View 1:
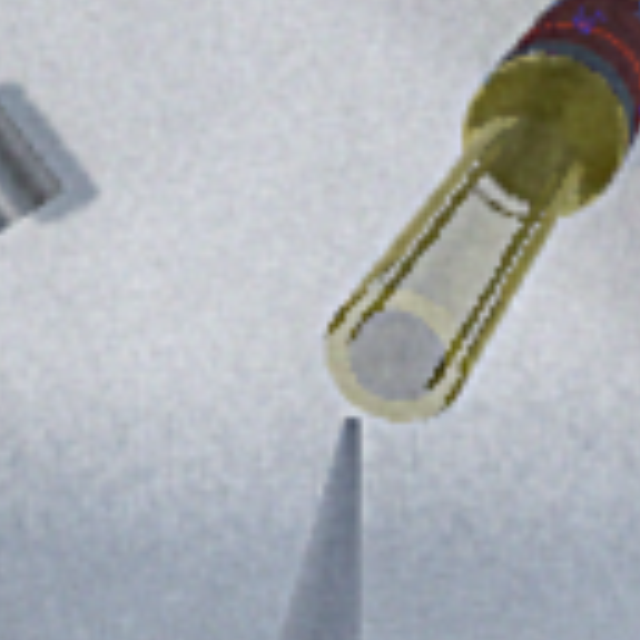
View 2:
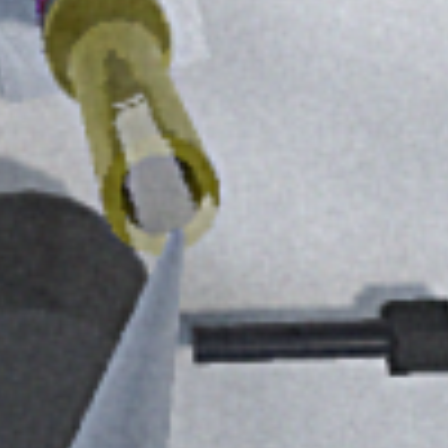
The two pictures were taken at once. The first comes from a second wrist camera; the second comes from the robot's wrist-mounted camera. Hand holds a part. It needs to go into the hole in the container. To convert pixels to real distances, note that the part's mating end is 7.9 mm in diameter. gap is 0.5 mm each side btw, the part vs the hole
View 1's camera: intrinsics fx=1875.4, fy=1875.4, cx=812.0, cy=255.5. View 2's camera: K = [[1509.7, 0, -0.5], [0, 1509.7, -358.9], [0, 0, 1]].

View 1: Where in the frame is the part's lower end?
(352, 425)

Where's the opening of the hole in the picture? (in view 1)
(396, 356)

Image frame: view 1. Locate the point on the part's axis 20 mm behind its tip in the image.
(335, 543)

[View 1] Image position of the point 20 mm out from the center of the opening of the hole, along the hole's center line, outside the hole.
(329, 454)

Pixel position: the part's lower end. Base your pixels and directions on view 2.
(177, 236)

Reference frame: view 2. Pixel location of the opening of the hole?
(160, 194)

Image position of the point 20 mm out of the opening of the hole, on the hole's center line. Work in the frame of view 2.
(185, 265)

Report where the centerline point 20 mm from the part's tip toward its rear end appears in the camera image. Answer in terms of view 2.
(156, 317)

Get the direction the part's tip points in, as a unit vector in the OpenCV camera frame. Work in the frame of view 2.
[0.21, 0.03, 0.98]

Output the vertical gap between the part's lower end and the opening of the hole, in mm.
13.7

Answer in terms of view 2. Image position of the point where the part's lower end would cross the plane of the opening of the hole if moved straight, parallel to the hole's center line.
(161, 190)

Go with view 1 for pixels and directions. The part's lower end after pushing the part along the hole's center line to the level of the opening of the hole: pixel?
(395, 360)

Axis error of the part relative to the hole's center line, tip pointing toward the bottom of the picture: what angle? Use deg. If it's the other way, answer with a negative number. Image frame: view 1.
-1

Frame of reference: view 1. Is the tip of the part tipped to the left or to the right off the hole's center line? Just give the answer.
Left

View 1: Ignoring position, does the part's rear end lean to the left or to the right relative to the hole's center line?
Right

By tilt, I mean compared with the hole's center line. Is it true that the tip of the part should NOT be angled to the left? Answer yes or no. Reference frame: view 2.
no

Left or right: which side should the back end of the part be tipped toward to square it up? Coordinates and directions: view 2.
Right

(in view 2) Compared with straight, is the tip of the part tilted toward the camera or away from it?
The tip is tilted 4° away from the camera.

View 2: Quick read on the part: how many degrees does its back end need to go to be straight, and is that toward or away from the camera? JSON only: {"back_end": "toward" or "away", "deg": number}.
{"back_end": "away", "deg": 4}
